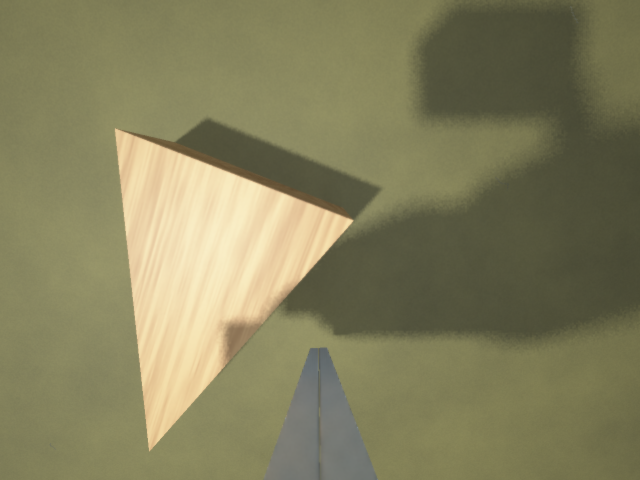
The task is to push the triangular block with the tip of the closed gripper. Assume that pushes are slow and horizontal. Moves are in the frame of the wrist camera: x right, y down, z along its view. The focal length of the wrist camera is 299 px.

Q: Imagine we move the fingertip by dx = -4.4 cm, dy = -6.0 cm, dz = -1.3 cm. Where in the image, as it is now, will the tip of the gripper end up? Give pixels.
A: (190, 200)

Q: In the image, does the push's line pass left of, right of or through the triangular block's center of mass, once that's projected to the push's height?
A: Right of it

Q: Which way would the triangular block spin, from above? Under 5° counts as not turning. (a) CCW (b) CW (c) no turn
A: a
